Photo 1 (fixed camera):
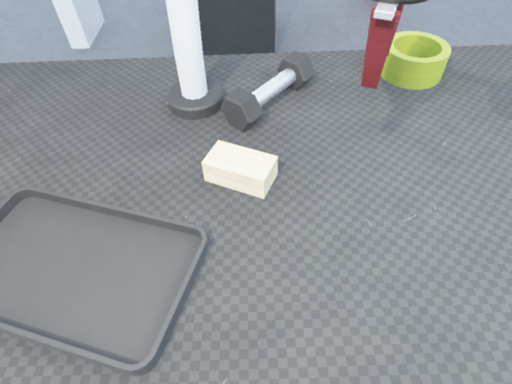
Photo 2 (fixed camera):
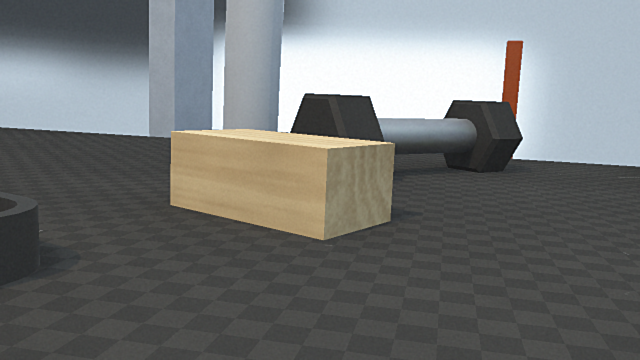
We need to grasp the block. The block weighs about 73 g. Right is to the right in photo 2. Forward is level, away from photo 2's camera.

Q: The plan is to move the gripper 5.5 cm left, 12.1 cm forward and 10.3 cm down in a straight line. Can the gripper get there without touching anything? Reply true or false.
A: true
